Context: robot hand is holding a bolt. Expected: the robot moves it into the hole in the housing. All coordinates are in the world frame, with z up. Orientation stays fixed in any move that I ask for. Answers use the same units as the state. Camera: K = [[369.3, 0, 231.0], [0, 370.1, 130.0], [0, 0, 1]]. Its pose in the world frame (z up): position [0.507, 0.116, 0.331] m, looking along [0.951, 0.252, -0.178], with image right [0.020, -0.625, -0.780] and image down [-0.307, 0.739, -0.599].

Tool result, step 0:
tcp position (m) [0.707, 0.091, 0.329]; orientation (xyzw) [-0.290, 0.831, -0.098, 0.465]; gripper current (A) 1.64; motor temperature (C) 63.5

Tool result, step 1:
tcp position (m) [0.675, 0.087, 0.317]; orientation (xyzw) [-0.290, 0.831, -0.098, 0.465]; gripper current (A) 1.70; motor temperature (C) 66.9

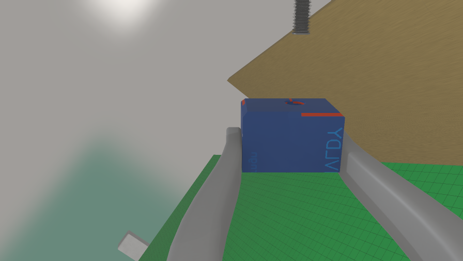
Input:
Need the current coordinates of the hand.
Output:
[0.675, 0.087, 0.317]
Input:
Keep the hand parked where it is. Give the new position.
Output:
[0.675, 0.087, 0.317]
